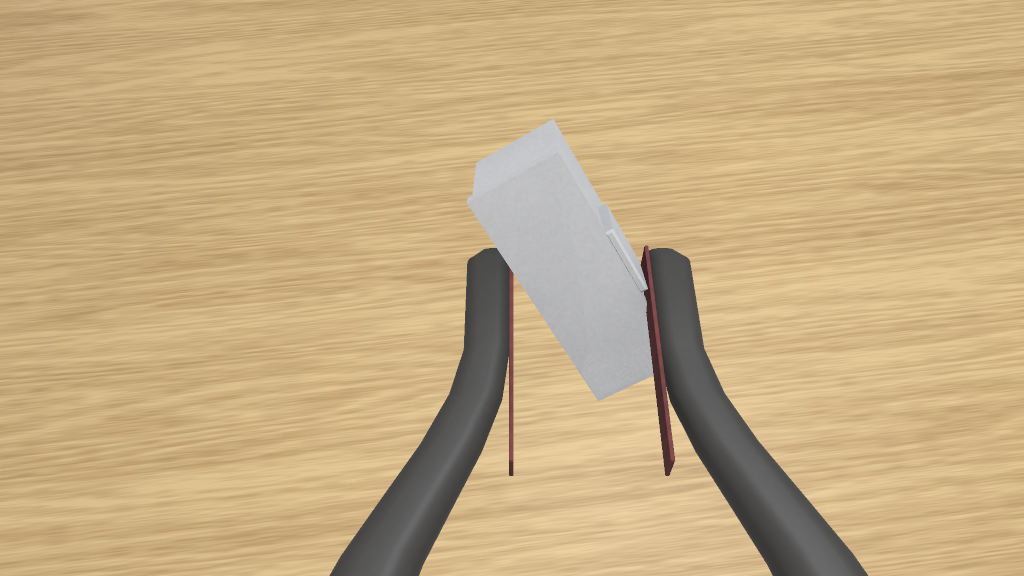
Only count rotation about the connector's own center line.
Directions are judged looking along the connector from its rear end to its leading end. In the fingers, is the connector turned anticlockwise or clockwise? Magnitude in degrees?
31 deg anticlockwise

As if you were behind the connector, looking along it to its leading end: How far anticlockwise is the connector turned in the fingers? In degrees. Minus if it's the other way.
31
